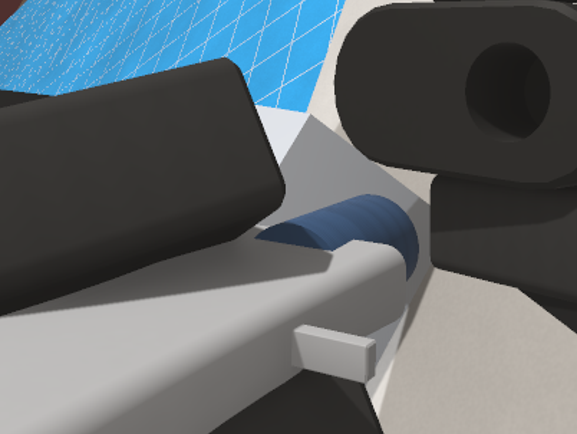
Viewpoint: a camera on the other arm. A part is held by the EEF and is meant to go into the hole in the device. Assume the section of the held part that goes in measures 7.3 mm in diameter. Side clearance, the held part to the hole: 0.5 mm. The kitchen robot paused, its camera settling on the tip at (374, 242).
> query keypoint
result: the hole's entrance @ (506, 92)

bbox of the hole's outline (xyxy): [465, 42, 550, 142]
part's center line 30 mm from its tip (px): (77, 384)
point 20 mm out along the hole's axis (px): (332, 94)
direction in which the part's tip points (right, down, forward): [0.49, -0.04, 0.87]
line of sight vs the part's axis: 28°
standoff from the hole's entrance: 13.6 mm
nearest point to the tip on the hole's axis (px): (396, 93)
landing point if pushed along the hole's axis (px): (484, 221)

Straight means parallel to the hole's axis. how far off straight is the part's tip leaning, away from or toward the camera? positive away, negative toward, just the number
+18°

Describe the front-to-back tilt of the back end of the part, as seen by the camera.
Leaning toward the camera

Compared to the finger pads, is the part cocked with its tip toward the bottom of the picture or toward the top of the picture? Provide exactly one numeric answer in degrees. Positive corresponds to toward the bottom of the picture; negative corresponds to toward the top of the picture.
-3

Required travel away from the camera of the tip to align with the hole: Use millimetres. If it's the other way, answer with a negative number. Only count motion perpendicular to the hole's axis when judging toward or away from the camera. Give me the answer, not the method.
-3.7
